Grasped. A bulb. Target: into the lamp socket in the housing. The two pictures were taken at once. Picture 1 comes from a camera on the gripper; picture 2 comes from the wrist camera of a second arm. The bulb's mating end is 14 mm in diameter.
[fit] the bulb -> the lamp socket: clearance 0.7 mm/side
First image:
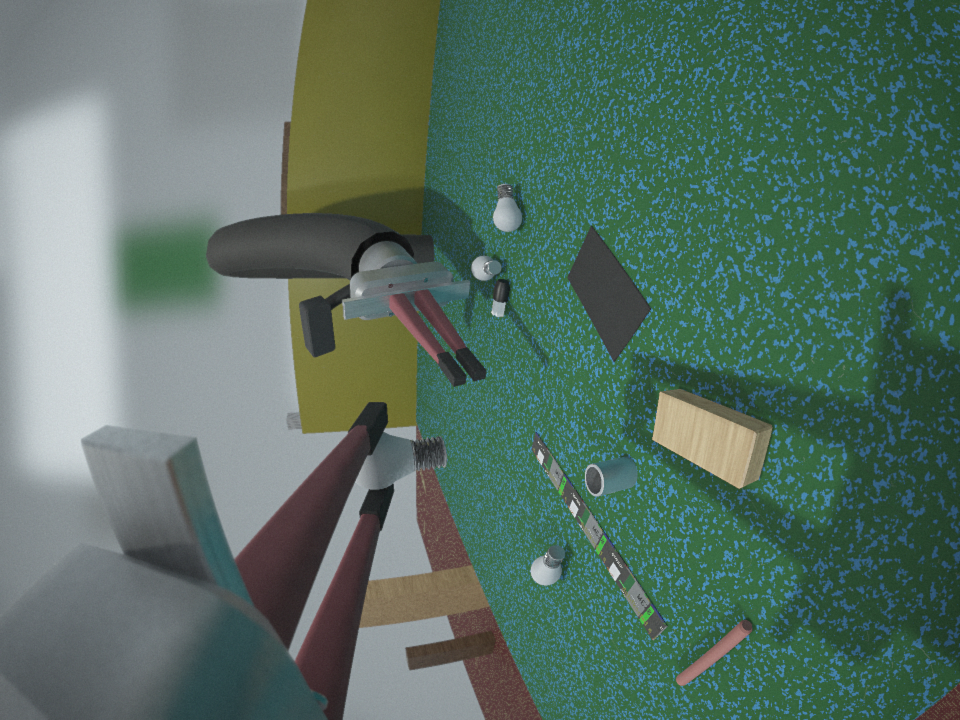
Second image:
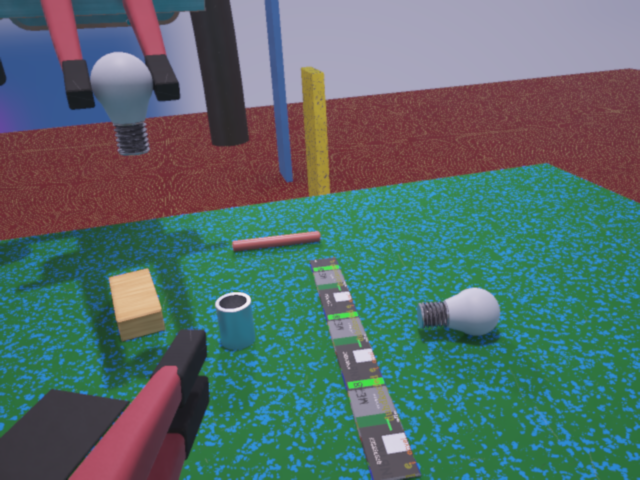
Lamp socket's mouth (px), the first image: (593, 480)
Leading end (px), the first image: (443, 451)
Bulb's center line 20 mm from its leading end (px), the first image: (397, 457)
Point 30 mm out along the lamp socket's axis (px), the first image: (545, 490)
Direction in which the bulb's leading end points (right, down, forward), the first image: [0.95, -0.07, 0.30]
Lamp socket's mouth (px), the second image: (233, 301)
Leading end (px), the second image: (134, 151)
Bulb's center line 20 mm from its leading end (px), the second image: (126, 106)
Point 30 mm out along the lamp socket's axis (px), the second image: (225, 250)
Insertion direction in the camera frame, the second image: [0.05, 0.90, 0.42]
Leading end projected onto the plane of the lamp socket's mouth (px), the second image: (167, 313)
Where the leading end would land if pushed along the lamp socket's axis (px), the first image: (607, 428)

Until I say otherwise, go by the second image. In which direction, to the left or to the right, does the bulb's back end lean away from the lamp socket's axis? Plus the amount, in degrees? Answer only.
1.5° right

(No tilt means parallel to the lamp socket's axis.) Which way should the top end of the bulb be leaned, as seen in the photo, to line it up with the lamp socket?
Left

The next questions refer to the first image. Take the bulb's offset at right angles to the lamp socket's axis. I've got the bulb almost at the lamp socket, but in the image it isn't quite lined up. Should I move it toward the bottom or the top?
bottom

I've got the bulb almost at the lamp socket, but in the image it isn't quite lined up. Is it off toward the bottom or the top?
top
